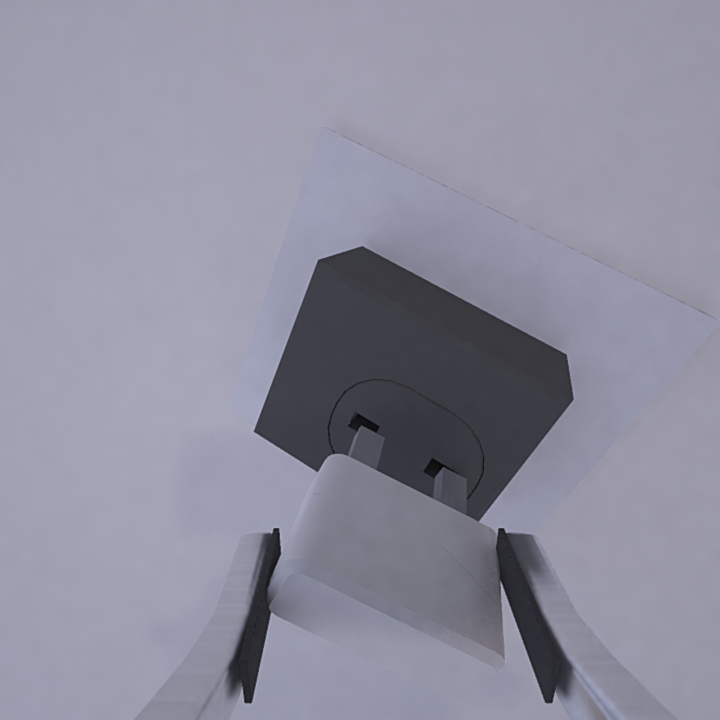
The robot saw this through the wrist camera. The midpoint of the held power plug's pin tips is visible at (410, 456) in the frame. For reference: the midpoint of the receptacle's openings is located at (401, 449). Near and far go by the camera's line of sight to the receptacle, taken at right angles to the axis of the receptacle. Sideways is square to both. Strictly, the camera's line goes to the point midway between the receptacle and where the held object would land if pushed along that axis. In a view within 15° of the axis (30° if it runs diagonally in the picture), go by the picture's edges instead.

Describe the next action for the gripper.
Swing the held power plug's rear end 11 deg left and 5 deg towards the camera, pivoting on its tip. Roll it 3 deg counterclockwise, as seen from its rear end. Move the held power plug 2.7 mm left and 1.4 mm away from the camera. Then slide it straight in.
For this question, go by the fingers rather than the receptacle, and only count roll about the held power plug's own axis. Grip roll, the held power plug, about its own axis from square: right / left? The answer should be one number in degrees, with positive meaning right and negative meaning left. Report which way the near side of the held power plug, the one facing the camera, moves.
+25
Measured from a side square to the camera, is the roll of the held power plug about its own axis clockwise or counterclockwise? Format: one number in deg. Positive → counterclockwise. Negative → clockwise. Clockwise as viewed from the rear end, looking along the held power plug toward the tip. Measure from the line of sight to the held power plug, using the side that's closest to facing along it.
-20
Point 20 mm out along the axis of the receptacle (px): (375, 496)
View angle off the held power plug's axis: 41 deg
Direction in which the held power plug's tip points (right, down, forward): [0.21, -0.48, 0.85]
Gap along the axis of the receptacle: 3.0 mm
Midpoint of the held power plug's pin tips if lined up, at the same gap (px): (398, 455)
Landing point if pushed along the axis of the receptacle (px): (413, 450)
